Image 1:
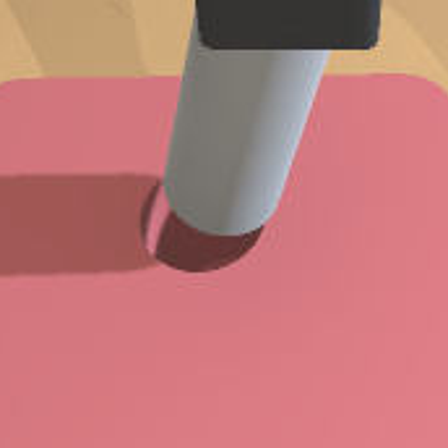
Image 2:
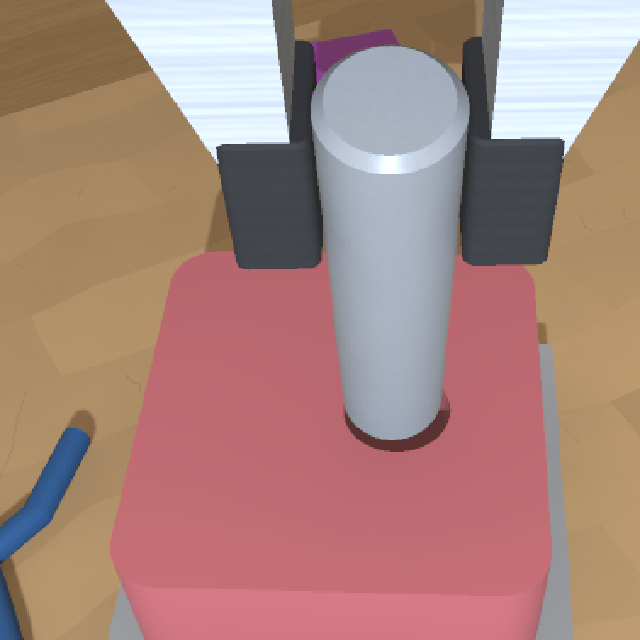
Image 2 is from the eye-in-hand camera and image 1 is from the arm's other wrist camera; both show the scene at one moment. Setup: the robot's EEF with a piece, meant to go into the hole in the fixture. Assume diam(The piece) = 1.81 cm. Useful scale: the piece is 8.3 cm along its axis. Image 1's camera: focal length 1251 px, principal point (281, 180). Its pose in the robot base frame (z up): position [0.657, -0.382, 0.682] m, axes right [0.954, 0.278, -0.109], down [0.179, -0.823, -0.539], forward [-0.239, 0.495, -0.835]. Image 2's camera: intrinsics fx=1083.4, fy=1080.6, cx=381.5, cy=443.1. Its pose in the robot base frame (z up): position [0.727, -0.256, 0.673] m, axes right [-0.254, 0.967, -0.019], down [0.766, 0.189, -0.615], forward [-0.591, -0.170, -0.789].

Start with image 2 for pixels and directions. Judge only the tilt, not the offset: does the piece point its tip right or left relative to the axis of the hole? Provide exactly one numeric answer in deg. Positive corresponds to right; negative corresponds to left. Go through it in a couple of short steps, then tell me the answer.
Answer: Tip at (392, 397)
50 mm back along its center line: (391, 254)
If it were straight, that would be at (388, 178)
The difference has a component of 1.5 px right
At about 6.93 px/mm, that's 1.5 / 6.93 = 0.2 mm
Its upper end leans asin(0.2 / 50) = 0° that way
Answer: 0
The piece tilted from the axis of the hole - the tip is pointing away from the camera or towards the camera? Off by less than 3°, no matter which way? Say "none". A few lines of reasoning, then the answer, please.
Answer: If it were straight, the piece would be seen about 40° from end-on
It's seen about 24° from end-on
Its upper end leans 40 - 24 = 16° towards the camera, so its tip points away from the camera
Answer: Away
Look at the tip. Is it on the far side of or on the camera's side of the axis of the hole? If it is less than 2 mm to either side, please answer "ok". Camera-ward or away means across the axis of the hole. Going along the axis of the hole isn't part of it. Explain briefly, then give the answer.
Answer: Image 2: tip at (392, 397), hole at (396, 409)
Image 1: tip at (220, 189), hole at (202, 215)
Let g be the gap along the axis, d the offset away from image 2's camera, and s the offset to the right in image 2
s ≈ -0.8 mm
In image 2 it looks 2.3 mm out along the axis: 0.64 g + 0.77 d = 2.3
In image 1 it looks 3.9 mm across the axis (right is positive): -0.95 d + 0.31 s = 3.9
Solving: g = 8.8 mm, d = -4.4 mm
Answer: Camera's side
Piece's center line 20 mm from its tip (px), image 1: (240, 114)
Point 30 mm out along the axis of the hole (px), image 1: (168, 105)
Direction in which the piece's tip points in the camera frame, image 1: [-0.18, 0.53, 0.83]
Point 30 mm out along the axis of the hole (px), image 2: (395, 297)
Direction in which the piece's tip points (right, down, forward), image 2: [0.01, 0.36, 0.93]
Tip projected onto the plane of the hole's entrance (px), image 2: (392, 427)
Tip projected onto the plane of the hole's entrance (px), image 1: (228, 219)
